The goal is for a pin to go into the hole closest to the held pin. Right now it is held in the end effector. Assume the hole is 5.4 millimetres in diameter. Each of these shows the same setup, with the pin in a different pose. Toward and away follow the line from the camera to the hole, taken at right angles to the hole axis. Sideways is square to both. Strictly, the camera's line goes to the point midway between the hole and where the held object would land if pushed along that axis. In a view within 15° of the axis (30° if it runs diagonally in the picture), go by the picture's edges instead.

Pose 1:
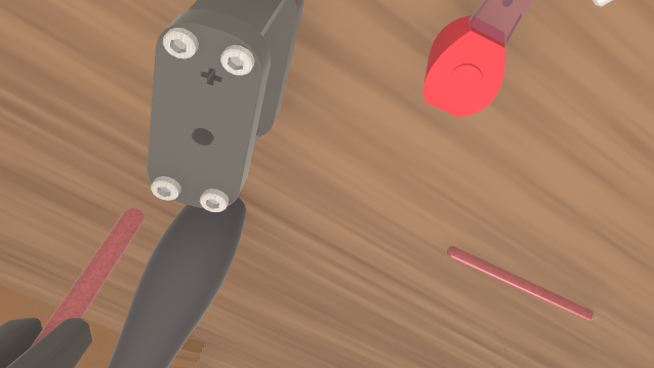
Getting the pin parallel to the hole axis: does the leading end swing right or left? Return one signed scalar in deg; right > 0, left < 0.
0

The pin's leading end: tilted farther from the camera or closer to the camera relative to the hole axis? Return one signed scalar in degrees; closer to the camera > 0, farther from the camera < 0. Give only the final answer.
0

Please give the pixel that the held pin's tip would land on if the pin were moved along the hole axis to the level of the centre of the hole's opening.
[187, 135]

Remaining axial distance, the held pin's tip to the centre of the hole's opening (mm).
25 mm

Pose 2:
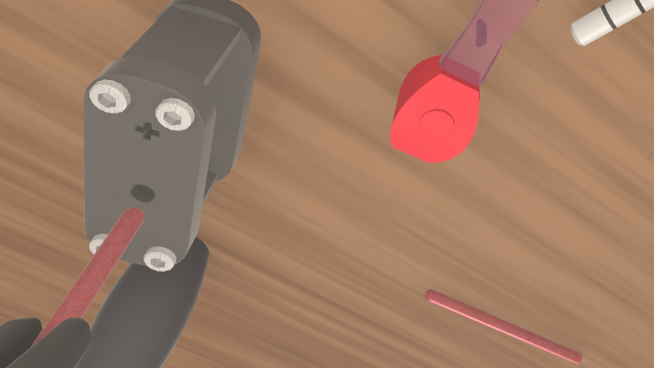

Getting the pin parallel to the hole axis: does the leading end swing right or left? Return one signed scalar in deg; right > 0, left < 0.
0

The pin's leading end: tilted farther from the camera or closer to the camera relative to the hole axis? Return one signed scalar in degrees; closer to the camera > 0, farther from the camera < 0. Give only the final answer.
0

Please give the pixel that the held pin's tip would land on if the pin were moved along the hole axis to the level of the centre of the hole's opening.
[153, 186]

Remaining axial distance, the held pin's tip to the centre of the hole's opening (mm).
7 mm

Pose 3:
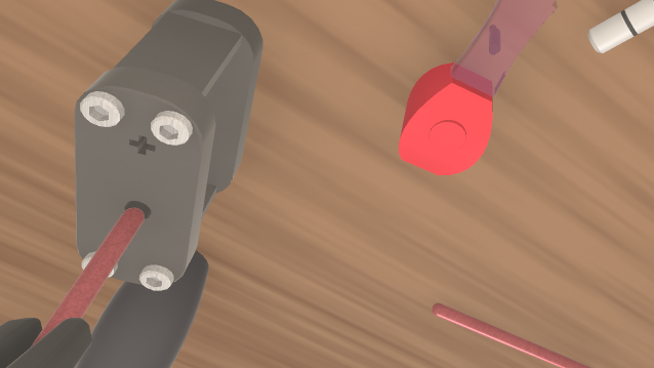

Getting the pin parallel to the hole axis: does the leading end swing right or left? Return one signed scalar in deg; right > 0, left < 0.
0

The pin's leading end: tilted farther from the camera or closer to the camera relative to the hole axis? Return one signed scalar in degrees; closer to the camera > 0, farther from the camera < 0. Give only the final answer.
0

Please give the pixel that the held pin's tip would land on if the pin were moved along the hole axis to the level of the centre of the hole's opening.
[137, 210]

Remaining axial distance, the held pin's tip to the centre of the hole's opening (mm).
0 mm

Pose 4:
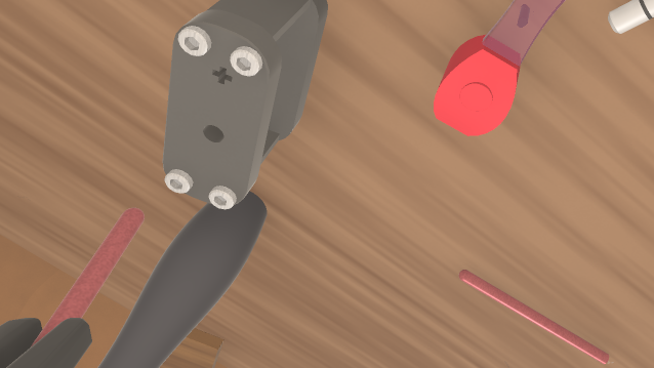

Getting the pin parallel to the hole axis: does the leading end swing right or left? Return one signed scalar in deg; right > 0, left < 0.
7

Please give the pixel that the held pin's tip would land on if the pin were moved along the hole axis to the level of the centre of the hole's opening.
[211, 129]

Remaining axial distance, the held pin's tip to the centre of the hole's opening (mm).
30 mm

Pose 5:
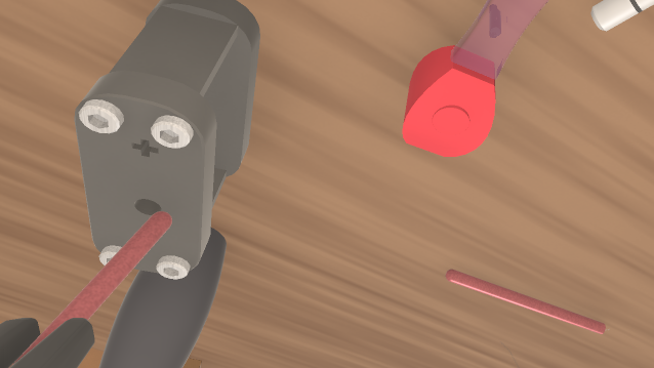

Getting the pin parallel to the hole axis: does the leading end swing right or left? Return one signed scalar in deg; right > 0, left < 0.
-13

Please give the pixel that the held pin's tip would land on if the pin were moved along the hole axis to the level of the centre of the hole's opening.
[171, 205]

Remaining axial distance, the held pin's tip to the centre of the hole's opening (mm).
2 mm

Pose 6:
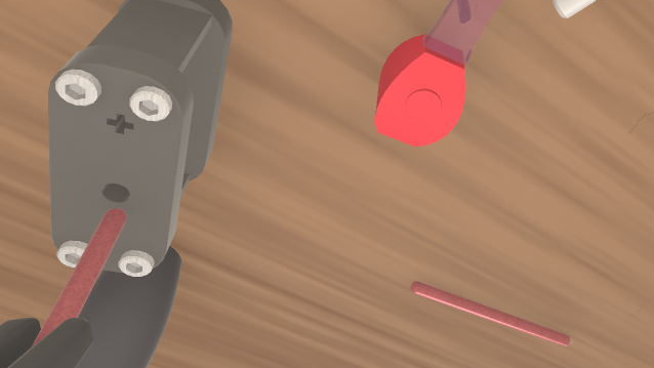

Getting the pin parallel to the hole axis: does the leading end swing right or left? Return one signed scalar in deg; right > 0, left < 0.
1

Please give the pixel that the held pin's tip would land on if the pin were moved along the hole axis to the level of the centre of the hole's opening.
[122, 205]

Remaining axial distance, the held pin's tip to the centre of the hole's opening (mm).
2 mm

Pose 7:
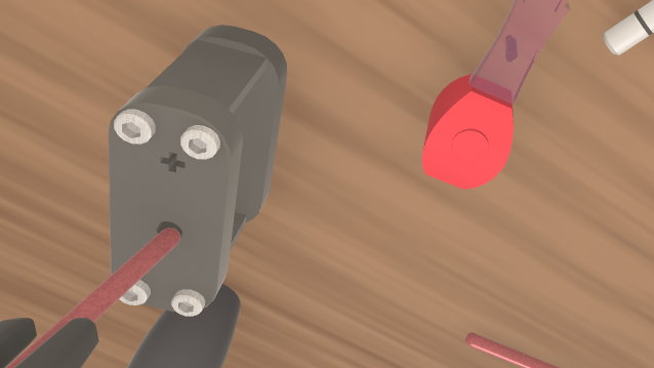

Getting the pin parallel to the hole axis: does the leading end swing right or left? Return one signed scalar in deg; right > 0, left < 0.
-12

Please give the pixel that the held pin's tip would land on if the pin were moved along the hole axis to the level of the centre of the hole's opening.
[176, 231]

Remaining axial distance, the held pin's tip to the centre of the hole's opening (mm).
0 mm

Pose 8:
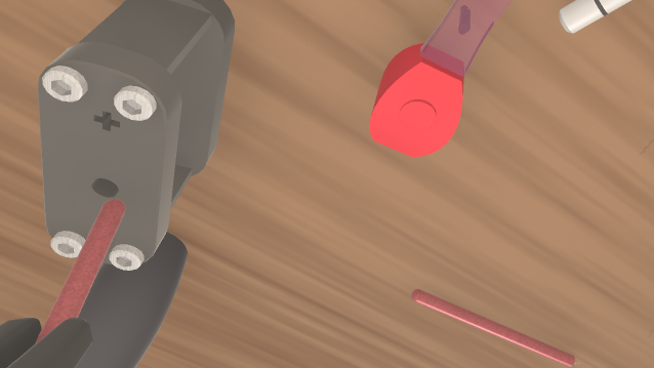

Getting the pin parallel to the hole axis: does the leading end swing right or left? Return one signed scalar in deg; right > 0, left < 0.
8

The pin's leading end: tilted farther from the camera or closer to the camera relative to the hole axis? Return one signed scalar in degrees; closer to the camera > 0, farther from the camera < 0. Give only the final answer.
0

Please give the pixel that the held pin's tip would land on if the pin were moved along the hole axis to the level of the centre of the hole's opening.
[124, 191]

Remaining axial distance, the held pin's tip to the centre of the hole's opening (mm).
3 mm
